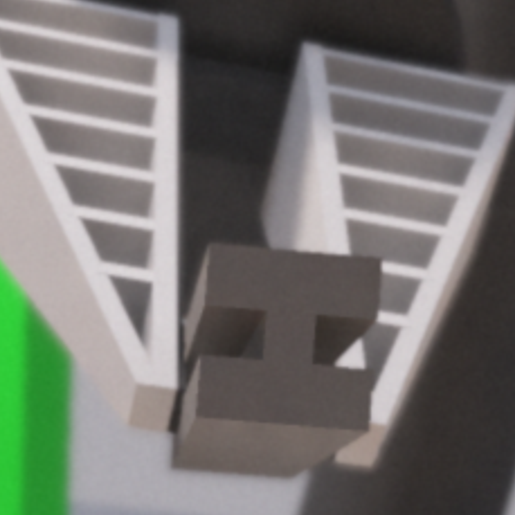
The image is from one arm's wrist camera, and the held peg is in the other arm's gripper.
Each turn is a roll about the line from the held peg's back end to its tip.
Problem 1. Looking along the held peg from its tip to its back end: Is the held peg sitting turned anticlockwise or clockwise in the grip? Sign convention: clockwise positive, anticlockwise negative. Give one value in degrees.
-4

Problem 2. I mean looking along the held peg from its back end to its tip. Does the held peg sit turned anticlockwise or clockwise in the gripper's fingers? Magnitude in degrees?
clockwise, 4°

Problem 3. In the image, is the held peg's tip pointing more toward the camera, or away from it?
toward

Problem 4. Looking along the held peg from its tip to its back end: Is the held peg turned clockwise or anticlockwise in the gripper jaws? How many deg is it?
anticlockwise, 4°

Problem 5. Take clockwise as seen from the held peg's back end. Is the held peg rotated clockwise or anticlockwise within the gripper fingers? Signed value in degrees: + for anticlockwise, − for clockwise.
-4
